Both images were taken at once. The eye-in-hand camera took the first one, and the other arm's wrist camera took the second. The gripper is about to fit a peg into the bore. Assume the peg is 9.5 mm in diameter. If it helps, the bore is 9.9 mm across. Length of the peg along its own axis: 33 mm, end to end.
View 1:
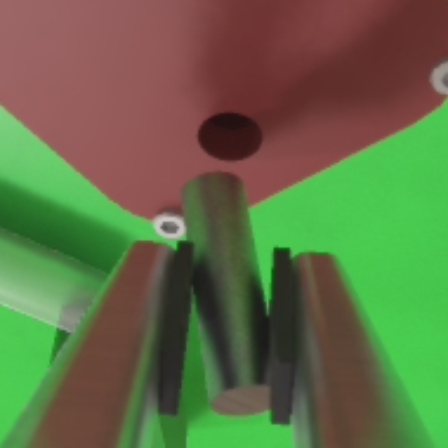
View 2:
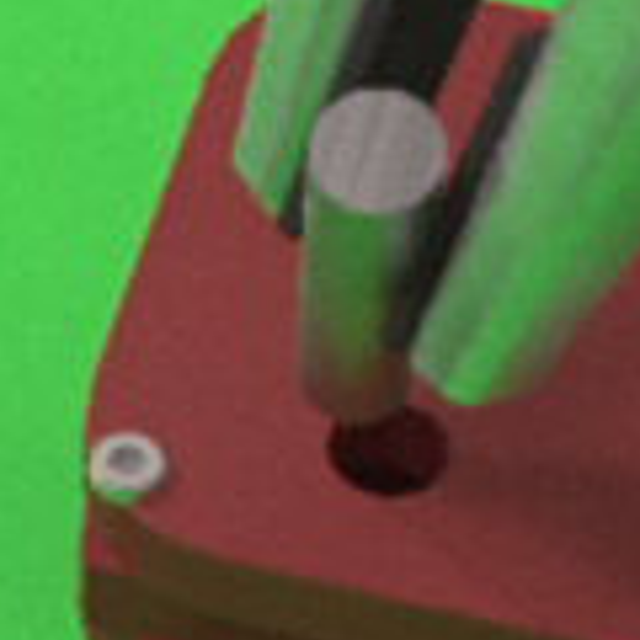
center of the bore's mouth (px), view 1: (229,137)
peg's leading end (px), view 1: (212,190)
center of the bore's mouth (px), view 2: (388,448)
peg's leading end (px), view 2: (355,367)
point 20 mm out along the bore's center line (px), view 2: (413,270)
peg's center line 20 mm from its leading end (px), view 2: (368,241)
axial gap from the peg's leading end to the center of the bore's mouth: 9.0 mm
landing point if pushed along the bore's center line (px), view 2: (345,445)
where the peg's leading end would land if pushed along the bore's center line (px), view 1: (215,149)
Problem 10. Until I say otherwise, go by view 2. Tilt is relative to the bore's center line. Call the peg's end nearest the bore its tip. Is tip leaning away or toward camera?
away
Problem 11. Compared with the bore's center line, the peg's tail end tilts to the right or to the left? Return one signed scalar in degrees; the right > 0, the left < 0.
-1
